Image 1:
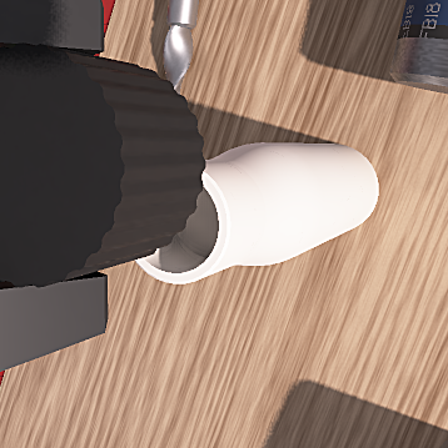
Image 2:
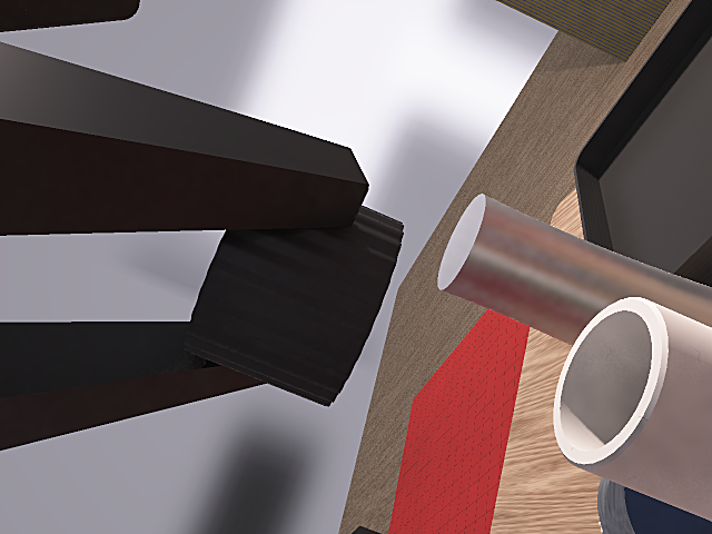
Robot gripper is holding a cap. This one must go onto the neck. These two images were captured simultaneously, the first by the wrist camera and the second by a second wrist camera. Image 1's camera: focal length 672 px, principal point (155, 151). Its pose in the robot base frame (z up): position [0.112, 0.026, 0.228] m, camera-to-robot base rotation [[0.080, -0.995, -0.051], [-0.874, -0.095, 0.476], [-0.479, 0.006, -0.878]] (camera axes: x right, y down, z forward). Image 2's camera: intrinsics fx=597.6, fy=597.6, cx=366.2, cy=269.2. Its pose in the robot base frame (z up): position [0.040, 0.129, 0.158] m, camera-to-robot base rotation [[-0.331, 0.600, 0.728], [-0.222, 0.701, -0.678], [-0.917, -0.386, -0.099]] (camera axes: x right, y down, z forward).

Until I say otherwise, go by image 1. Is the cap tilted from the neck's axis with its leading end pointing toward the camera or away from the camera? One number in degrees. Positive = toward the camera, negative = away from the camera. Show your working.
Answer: If it were straight, the cap would be seen about 32° from end-on
It's seen about 32° from end-on
Its rear end leans 32 - 32 = 0°
=> 0
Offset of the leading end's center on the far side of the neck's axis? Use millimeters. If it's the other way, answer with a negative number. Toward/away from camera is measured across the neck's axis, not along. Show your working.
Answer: Image 1: leading end at (115, 161), neck at (172, 222)
Image 2: leading end at (363, 313), neck at (601, 378)
Let g be the gap along the axis, d the offset away from image 1's camera, and s the offset downward in image 1
s ≈ -10.7 mm
In image 1 it looks 6.0 mm out along the axis: 0.47 g + 0.88 d + 0.08 s = 6.0
In image 2 it looks 31.9 mm out along the axis: 0.87 g - 0.4 d - 0.27 s = 31.9
Solving: g = 29.6 mm, d = -8.0 mm
=> -8.0
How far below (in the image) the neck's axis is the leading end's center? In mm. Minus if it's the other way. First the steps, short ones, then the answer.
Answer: Leading end at (115, 161), neck at (172, 222)
Gap along the axis ≈ 29.5 mm
Pushed straight on, it lands at (203, 158)
Its miss has a component of 59.5 px up in the image
Scale that way ≈ 5.54 px/mm
Offset = 59.5 / 5.54 = 10.7 mm
=> -10.7
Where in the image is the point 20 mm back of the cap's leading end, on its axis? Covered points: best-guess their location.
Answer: (21, 165)
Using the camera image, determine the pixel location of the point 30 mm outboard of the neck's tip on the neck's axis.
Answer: (76, 243)
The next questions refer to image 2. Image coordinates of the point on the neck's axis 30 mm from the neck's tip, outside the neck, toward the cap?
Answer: (383, 287)
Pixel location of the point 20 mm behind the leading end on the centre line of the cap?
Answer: (230, 258)
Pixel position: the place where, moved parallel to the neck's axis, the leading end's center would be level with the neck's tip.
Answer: (548, 389)
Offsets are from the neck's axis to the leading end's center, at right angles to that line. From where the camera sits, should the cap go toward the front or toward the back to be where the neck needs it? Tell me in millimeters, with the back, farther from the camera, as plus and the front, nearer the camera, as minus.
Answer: -12.7 mm
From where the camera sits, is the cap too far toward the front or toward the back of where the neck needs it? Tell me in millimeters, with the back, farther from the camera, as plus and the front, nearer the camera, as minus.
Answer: +12.7 mm
